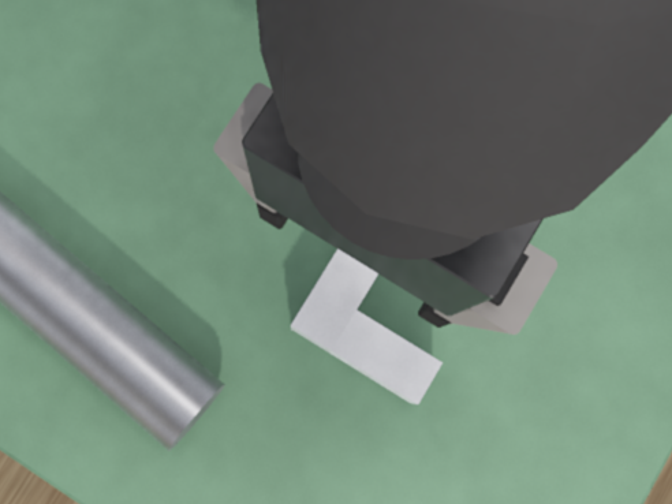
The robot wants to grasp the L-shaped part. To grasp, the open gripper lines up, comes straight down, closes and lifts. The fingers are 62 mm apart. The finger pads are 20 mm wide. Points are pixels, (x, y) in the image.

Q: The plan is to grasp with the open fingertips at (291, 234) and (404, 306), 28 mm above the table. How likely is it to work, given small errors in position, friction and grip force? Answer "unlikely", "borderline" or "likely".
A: borderline
